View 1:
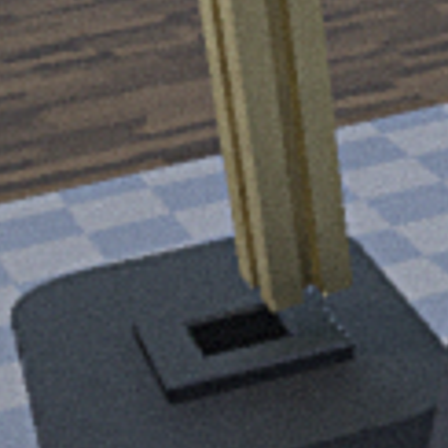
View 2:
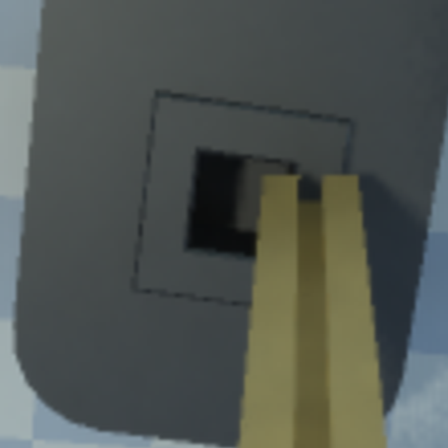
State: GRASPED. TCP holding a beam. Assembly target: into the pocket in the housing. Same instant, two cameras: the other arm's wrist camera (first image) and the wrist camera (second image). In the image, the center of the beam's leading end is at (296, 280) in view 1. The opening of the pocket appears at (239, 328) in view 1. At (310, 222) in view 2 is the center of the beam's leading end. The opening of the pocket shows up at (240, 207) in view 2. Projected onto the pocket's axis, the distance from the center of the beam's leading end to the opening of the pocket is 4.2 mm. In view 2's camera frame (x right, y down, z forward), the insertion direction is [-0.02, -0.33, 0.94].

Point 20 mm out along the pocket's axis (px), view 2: (238, 234)
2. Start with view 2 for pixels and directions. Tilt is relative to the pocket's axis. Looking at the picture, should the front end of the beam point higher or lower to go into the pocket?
lower
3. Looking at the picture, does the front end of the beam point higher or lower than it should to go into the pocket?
higher
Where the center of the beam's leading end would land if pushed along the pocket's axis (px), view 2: (309, 216)
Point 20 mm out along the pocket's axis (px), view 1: (211, 168)
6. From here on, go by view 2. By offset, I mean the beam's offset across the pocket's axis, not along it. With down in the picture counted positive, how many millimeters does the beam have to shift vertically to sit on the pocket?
-1.0 mm
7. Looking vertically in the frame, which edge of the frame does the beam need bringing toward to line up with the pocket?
The top edge
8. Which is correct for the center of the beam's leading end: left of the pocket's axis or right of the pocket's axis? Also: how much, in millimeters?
7.5 mm right
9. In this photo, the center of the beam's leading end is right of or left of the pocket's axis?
Right
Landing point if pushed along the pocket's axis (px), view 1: (301, 313)
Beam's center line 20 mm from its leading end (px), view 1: (276, 128)
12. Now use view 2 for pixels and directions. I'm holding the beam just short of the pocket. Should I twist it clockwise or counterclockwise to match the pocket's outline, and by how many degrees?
Clockwise, 8 degrees.
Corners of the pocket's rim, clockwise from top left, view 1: (186, 322), (271, 302), (293, 334), (205, 355)
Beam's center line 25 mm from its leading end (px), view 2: (310, 294)
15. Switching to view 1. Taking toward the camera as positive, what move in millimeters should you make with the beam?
1.4 mm
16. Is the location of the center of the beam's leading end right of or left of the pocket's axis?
Right
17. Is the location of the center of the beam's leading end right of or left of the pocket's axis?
Right
